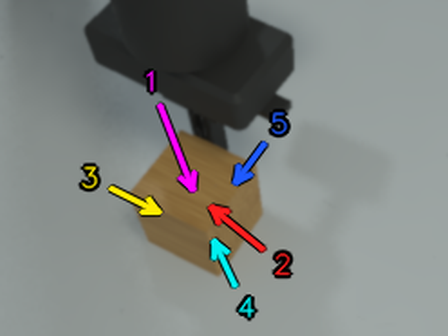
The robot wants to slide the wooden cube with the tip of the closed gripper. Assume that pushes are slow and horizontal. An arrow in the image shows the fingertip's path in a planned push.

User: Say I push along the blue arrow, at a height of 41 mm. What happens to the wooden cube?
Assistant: It slides, and turns clockwise by about 15° (seen from above).
